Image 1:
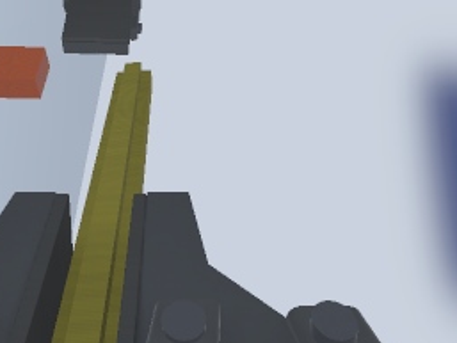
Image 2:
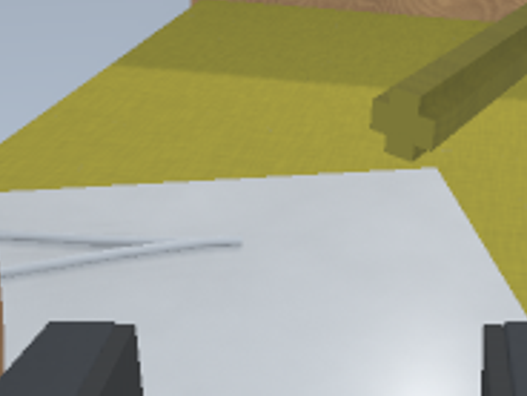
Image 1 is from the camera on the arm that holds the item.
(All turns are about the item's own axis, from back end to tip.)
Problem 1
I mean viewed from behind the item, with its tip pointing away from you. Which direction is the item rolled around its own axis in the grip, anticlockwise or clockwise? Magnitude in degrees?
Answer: Anticlockwise, 5°
